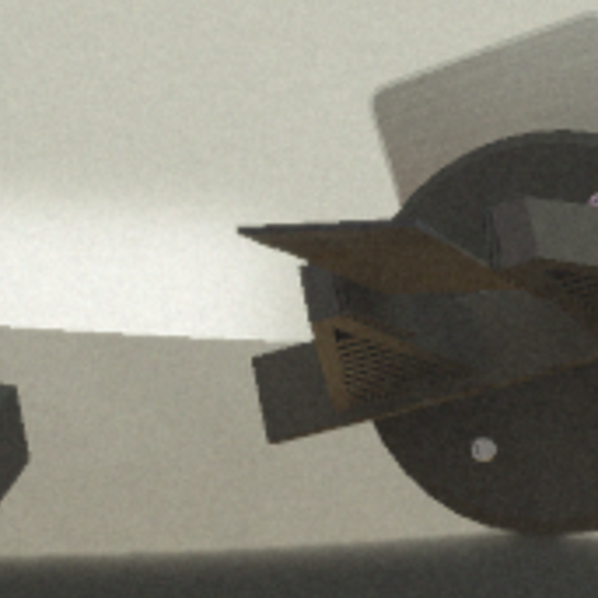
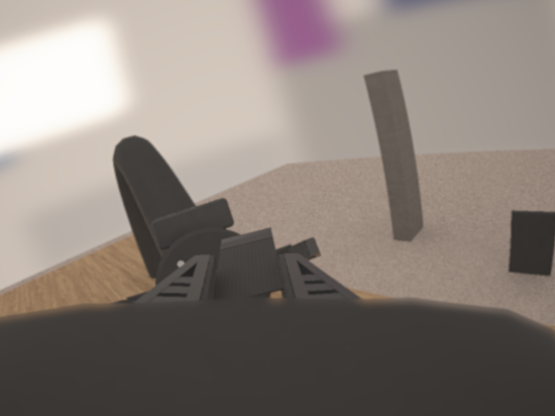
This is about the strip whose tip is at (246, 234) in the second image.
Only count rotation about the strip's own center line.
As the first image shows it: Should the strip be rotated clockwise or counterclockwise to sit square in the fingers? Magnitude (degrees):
14.2° counterclockwise

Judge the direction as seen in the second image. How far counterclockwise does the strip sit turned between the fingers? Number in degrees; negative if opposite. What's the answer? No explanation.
14.2

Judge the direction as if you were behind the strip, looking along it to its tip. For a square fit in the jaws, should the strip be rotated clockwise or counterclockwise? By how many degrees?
14.2° clockwise

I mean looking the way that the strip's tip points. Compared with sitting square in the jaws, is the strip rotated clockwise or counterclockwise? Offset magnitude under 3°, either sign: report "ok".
Counterclockwise
